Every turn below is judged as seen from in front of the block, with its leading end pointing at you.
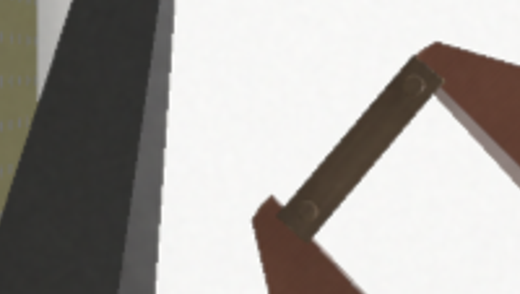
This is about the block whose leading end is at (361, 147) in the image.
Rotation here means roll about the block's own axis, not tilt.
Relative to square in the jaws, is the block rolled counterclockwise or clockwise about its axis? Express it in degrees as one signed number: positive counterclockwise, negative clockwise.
5.6

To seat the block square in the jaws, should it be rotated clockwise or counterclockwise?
Clockwise
